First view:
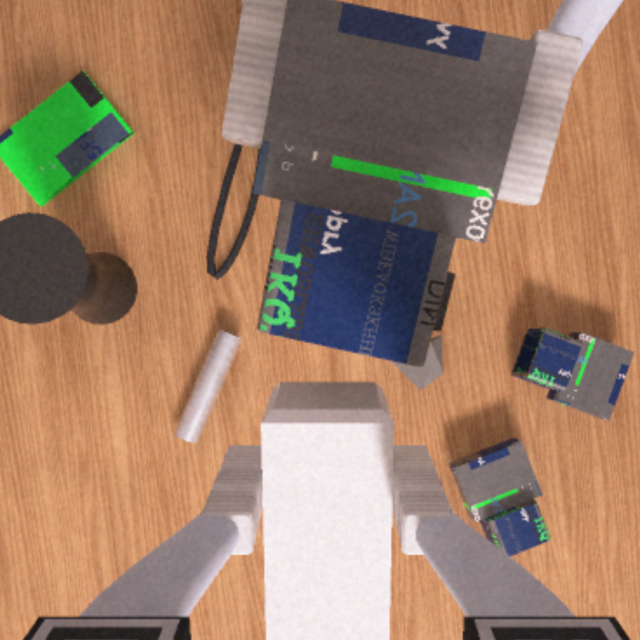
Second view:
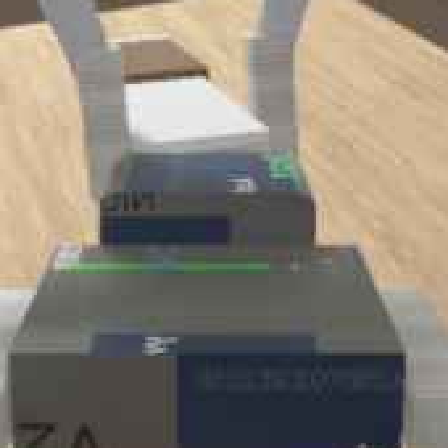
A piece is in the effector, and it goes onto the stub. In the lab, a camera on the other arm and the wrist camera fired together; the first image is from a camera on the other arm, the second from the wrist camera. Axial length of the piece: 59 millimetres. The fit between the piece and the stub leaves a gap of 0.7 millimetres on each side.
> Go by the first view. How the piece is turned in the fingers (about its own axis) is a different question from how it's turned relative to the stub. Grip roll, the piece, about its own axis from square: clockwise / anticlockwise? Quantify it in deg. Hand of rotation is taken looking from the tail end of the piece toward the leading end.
0 degrees
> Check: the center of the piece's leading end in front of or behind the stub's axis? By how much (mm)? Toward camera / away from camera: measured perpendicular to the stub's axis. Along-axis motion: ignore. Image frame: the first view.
Behind, 2.7 mm
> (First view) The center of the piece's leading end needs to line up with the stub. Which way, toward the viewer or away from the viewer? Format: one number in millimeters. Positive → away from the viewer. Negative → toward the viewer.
-2.7
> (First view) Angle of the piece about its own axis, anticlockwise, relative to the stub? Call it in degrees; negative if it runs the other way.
-4
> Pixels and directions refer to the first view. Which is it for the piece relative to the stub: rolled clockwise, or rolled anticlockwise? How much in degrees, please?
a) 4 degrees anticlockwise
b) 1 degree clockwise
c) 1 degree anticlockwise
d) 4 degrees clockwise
d
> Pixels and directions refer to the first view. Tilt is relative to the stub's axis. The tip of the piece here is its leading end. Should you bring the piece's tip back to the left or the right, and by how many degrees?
The right, 12°
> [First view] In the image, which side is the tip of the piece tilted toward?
Left
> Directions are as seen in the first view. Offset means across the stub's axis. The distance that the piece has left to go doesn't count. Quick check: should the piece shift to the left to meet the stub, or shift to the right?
It should shift to the left.
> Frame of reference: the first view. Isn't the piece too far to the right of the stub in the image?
Yes
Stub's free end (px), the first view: (327, 394)
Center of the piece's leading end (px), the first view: (343, 334)
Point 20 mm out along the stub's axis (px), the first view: (327, 297)
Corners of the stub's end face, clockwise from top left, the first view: (280, 382), (374, 382), (382, 409), (272, 409)
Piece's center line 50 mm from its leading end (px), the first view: (399, 78)
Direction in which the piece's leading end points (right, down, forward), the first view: [-0.21, 0.96, 0.21]
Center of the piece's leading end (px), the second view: (207, 241)
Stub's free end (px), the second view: (210, 204)
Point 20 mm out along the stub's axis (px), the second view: (235, 239)
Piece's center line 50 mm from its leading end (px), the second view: (207, 380)
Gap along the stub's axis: 12.0 mm
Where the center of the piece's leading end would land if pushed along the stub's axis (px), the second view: (194, 220)
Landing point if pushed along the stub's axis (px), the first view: (342, 391)
